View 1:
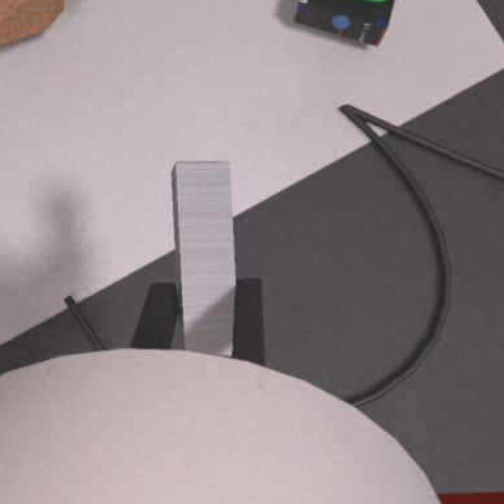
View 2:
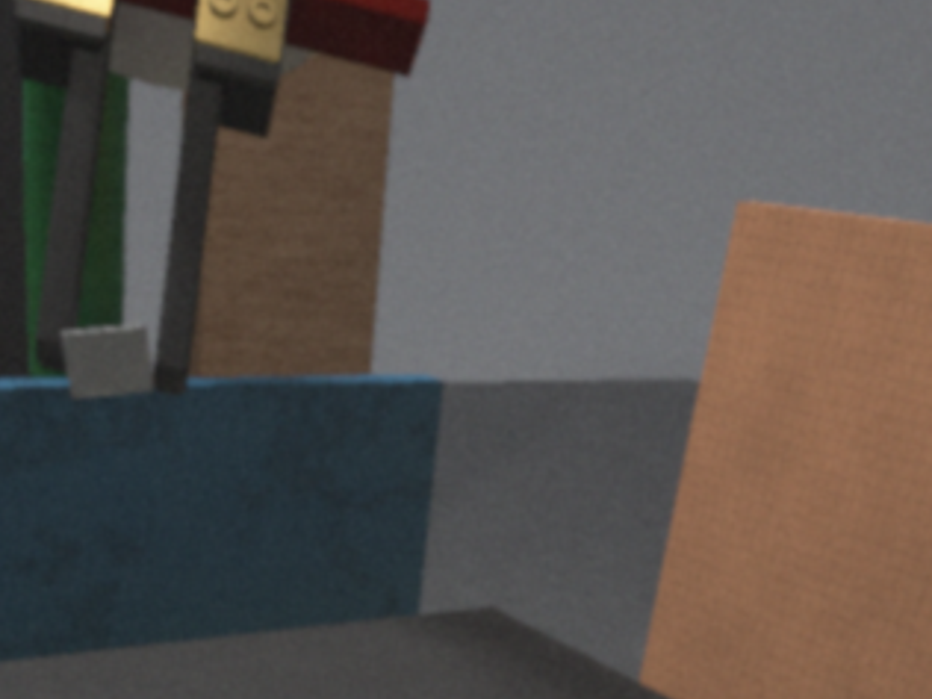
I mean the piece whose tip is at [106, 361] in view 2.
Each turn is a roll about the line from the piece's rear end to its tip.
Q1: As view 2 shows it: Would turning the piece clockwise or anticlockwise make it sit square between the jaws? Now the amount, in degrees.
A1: Clockwise, 16 deg
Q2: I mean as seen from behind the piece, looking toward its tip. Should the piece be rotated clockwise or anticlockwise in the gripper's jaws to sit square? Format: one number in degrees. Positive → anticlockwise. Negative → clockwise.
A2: 16
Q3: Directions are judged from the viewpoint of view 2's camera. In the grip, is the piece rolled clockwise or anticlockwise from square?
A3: Anticlockwise
